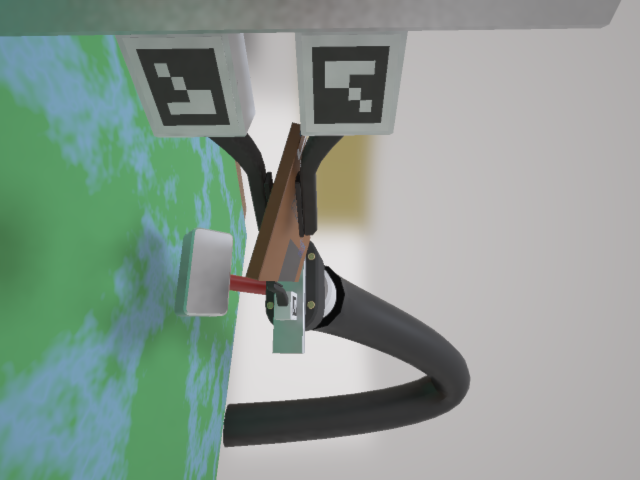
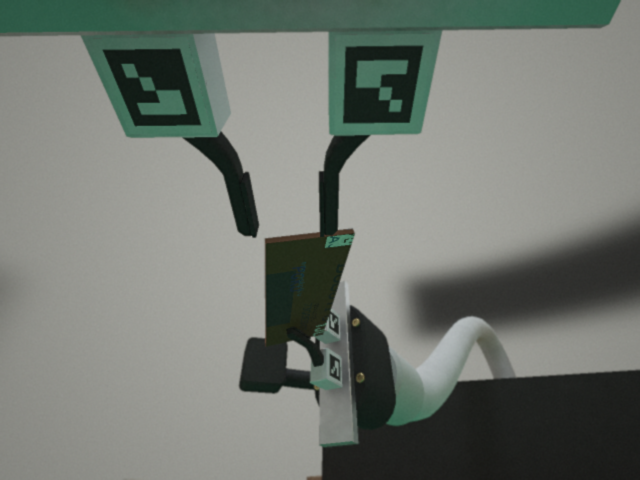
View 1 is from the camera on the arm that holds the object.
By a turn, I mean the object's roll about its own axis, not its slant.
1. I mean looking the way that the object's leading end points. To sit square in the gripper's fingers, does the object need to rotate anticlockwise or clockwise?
Anticlockwise
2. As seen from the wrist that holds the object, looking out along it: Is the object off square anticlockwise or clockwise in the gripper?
Clockwise
